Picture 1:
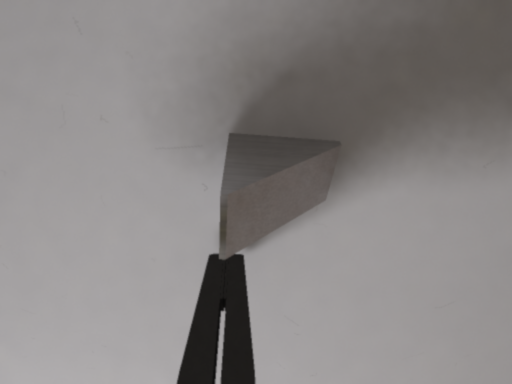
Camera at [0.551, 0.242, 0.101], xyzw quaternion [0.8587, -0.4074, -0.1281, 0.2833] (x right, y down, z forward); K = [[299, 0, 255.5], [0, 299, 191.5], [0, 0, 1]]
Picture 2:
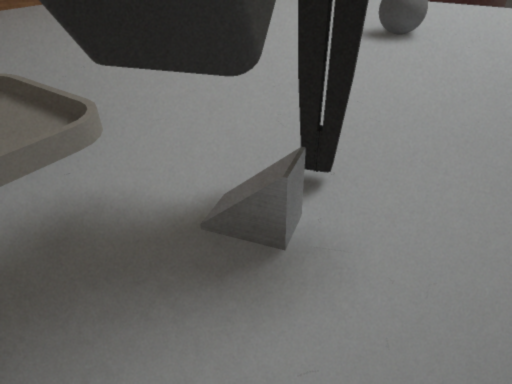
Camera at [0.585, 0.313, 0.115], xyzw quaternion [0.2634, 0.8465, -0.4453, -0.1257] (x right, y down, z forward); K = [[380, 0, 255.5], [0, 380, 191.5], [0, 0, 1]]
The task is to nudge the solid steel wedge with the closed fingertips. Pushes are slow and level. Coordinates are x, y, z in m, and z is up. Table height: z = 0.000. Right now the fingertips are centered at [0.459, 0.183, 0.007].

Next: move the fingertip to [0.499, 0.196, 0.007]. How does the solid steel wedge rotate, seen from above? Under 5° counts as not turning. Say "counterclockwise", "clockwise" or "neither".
neither
